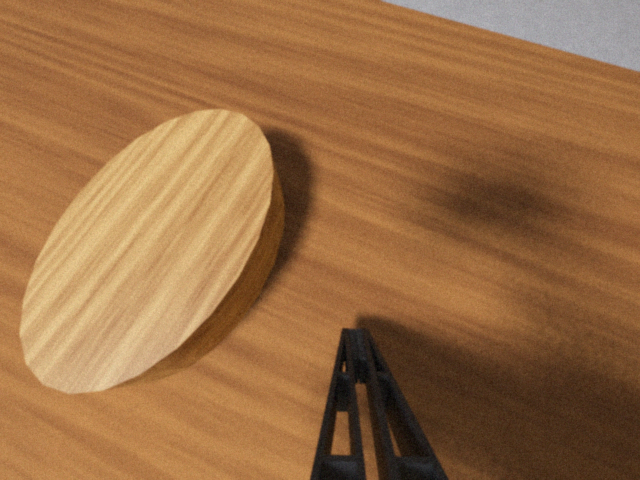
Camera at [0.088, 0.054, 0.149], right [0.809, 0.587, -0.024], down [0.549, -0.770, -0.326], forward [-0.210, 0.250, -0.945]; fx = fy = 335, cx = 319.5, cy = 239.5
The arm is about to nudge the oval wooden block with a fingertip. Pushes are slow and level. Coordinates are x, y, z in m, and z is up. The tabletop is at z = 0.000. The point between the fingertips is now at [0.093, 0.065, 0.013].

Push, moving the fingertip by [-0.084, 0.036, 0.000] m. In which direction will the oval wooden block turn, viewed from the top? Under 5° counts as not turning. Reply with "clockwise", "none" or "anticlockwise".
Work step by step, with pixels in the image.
The push goes from [354, 339] to [248, 164].
In the image, it goes mostly up.
The center of mass is at [176, 246]. Projected to the push's height, it's at [181, 249].
The push's line passes right of the center of mass.
Pushing up, right of the center of mass, turns it counterclockwise.
Answer: anticlockwise
